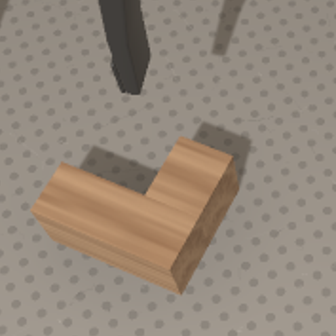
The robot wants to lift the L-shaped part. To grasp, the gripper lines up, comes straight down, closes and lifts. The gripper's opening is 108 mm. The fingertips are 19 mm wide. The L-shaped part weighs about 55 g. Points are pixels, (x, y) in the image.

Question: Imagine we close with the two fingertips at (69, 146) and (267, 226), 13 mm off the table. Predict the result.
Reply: It's held firmly, and lifts cleanly.
